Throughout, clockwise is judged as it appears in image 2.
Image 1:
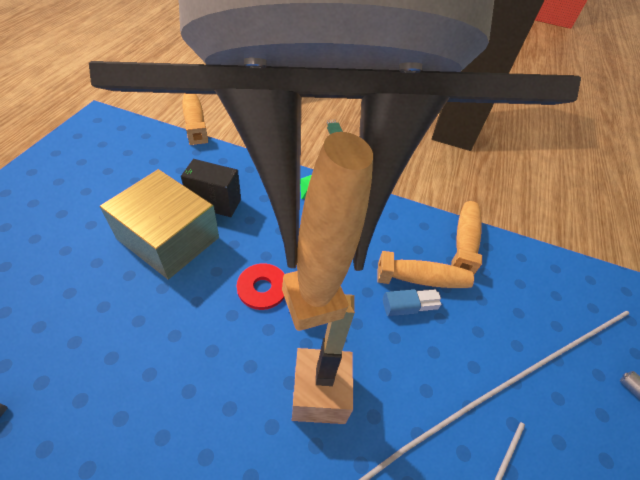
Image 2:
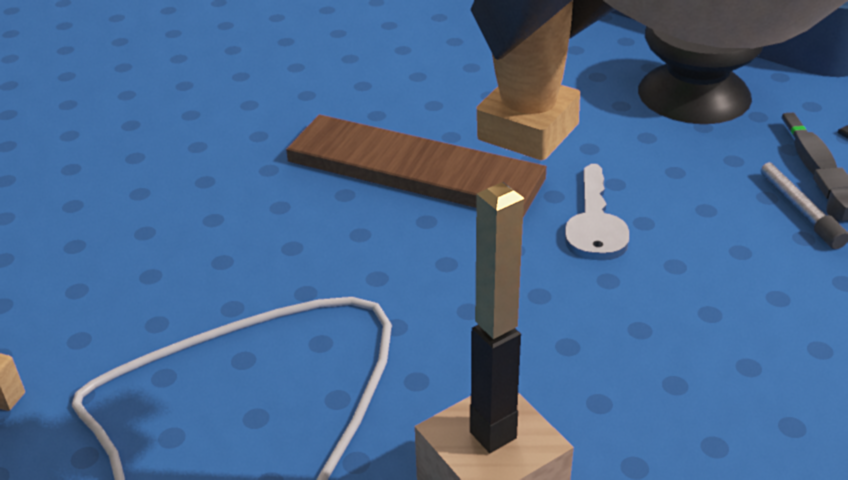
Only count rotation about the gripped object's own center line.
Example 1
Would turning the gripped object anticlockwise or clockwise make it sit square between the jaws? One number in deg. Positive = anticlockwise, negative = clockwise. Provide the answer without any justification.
-22

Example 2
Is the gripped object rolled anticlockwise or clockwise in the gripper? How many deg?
Anticlockwise, 22°
